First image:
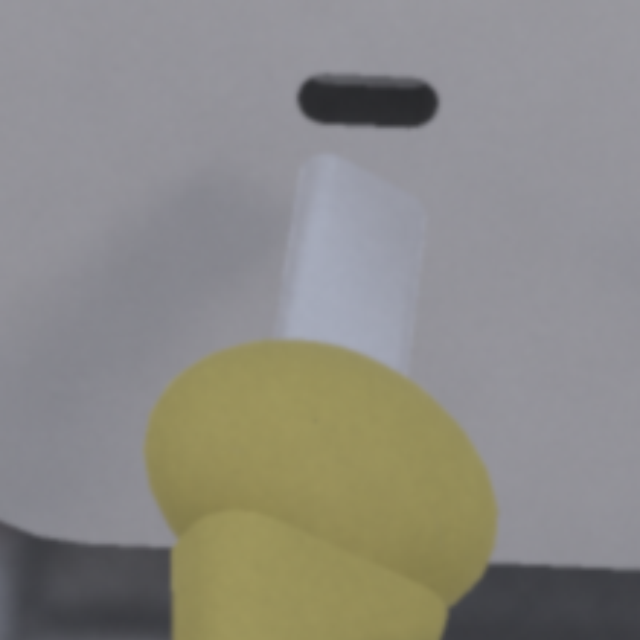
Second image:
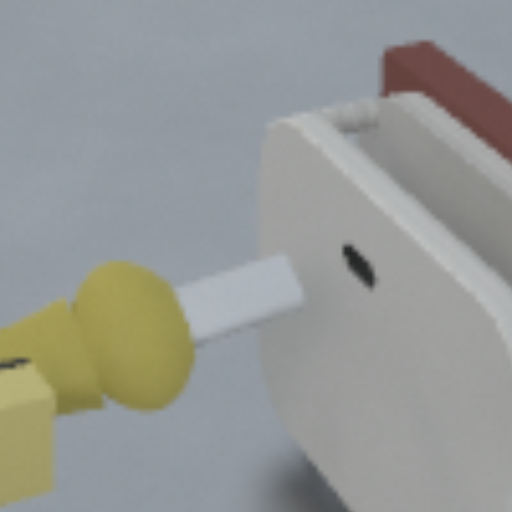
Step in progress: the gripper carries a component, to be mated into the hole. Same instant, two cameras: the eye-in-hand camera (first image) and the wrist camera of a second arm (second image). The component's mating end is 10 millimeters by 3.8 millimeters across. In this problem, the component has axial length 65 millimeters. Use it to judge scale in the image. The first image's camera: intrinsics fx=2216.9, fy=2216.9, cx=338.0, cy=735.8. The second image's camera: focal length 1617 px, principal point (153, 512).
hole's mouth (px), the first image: (367, 101)
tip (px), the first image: (363, 191)
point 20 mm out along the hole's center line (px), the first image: (359, 268)
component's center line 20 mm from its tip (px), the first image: (334, 407)
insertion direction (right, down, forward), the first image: [0.04, -0.76, 0.64]
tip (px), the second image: (294, 280)
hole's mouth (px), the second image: (359, 265)
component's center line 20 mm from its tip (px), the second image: (173, 321)
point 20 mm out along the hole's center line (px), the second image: (243, 293)
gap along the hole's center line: 11 mm
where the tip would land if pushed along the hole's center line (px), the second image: (359, 265)
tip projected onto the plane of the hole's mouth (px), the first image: (368, 100)
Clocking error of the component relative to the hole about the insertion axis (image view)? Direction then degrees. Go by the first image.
CW 30 deg
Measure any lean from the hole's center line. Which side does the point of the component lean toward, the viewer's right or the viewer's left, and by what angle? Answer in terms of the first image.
The viewer's right, 4°
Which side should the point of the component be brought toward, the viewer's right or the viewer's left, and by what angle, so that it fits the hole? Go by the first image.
The viewer's left, 4°
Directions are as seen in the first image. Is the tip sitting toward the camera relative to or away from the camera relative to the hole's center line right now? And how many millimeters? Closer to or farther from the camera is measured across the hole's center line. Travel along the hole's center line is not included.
0 mm
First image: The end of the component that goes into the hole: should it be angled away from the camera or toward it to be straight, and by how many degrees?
Away from the camera, 9°
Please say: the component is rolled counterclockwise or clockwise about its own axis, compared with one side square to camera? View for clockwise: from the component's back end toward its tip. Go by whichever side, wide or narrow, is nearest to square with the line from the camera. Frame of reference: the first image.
clockwise
